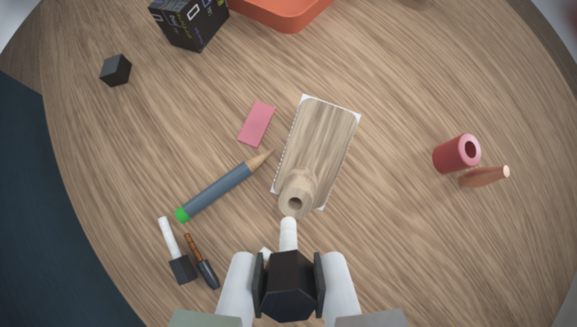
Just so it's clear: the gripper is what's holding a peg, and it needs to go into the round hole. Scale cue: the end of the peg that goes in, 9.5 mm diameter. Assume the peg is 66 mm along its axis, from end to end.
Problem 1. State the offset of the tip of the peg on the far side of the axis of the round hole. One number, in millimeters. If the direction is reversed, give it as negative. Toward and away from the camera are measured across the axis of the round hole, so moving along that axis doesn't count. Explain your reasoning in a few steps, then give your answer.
Tip at (288, 223), round hole at (295, 203)
Gap along the axis ≈ 22.5 mm
Pushed straight in, it lands at (293, 207)
Its miss has a component of 4.0 px farther from the camera
Scale that way ≈ 1.29 px/mm
Offset = 4.0 / 1.29 = 3.1 mm
=> 3.1
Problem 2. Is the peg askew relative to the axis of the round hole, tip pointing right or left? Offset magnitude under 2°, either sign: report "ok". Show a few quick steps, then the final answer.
Tip at (288, 223)
50 mm back along its center line: (288, 280)
If it were straight, that would be at (270, 278)
The difference has a component of 17.5 px right
At about 2.33 px/mm, that's 17.5 / 2.33 = 7.5 mm
Its tail end leans asin(7.5 / 50) = 9° that way, so its tip points left
=> Left
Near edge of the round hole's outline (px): (297, 197)
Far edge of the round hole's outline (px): (293, 210)
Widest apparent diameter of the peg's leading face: 15 px
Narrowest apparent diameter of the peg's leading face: 13 px
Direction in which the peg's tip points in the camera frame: [0.00, -0.27, 0.96]
